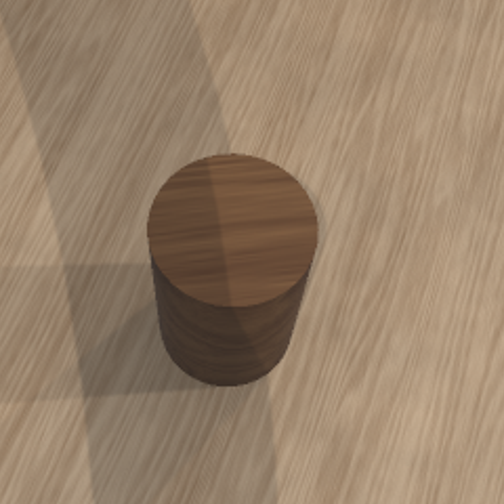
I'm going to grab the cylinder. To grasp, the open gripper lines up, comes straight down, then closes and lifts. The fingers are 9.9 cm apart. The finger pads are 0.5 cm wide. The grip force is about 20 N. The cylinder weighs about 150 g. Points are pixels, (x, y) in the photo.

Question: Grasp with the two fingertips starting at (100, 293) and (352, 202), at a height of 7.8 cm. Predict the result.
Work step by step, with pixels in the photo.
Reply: Way in: clear.
The fingers overlap it by 1.6 cm from their tips.
Width at the pads: 5.8 cm
Once gripped, the pads press on it head-on.
Weight: about 150 g
Center of mass: (228, 280), 0.0 cm horizontally from the middle of where it's gripped
The pads can hold that.
Answer: It's held firmly, and lifts cleanly.
